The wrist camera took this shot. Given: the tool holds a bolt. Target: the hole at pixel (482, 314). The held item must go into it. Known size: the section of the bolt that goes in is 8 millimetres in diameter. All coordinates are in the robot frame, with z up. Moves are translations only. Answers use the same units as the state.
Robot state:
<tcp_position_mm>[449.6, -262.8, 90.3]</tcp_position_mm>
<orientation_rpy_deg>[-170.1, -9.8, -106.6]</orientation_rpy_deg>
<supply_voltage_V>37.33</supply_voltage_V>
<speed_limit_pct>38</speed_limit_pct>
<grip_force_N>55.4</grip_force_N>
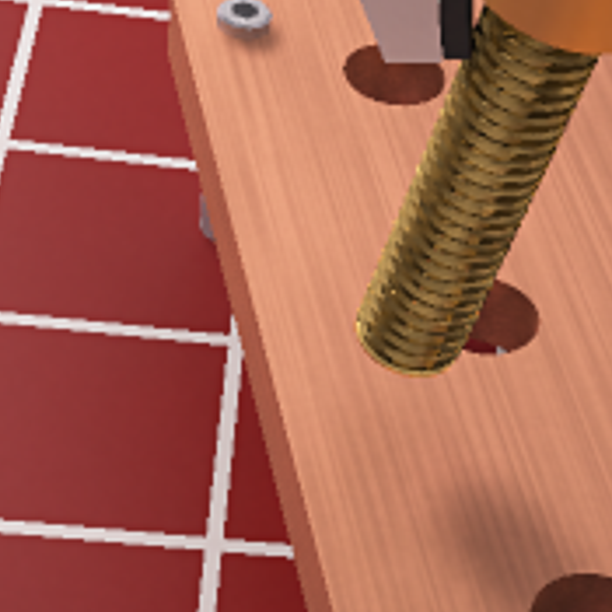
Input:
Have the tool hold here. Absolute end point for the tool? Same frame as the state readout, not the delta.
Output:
[449.6, -262.8, 90.3]
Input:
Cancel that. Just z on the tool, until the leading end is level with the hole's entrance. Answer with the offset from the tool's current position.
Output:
[0.0, 0.0, -7.0]
